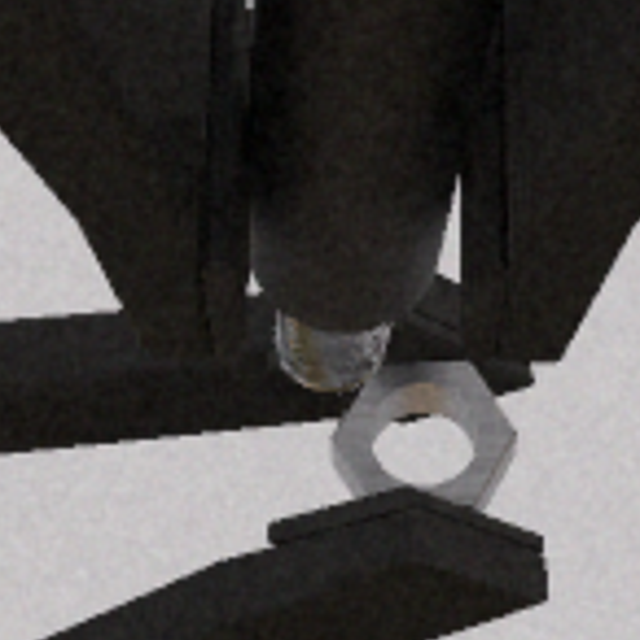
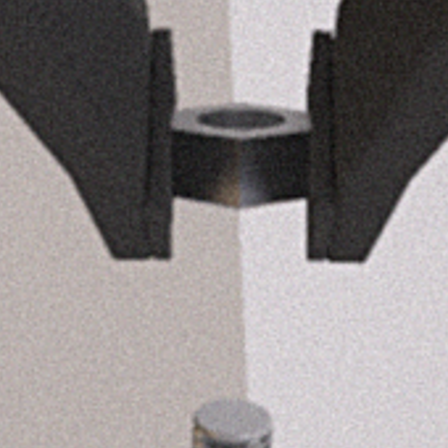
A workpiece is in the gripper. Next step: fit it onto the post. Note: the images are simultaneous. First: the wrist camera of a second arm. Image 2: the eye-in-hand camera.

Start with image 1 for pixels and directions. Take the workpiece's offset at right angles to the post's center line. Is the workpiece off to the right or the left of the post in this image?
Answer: The right
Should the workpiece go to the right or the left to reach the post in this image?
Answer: The left
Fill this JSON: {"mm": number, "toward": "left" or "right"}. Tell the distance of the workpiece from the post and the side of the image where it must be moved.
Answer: {"mm": 8.1, "toward": "left"}
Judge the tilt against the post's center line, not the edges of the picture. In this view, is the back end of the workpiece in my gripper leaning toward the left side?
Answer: No
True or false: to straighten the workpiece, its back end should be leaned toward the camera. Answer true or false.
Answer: false
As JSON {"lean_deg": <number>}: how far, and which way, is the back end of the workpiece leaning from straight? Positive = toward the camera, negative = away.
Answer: {"lean_deg": 2}
